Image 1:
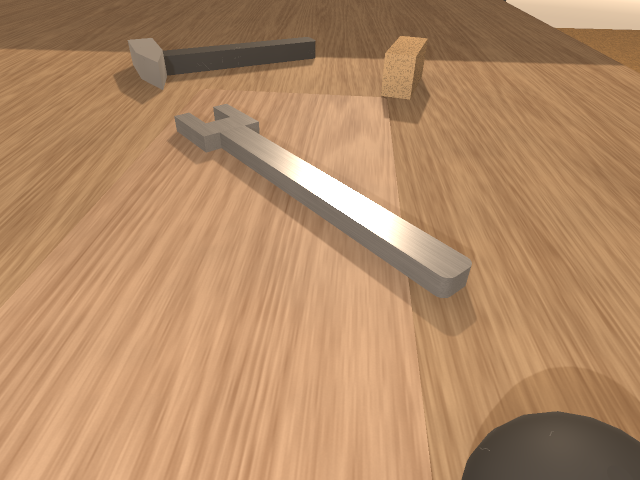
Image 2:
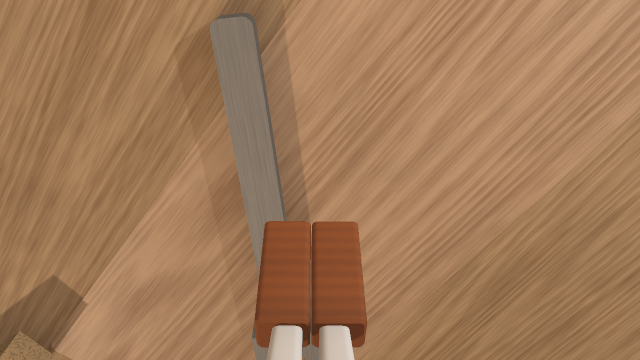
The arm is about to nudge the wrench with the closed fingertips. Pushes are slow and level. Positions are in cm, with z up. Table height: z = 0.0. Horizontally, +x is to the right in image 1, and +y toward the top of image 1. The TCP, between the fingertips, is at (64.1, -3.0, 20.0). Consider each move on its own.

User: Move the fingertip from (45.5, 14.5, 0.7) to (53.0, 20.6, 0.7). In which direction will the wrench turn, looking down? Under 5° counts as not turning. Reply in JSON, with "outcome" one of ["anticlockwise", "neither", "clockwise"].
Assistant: {"outcome": "clockwise"}

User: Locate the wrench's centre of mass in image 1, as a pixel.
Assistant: (285, 170)

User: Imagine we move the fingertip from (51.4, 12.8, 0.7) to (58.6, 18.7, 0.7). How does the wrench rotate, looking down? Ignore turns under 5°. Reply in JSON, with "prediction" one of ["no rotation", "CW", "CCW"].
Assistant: {"prediction": "CW"}

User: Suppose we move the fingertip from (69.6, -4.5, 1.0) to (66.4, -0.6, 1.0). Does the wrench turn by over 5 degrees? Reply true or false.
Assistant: false

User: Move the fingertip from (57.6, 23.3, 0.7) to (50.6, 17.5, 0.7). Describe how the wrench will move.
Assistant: It slides, and turns counterclockwise by about 15° (seen from above).
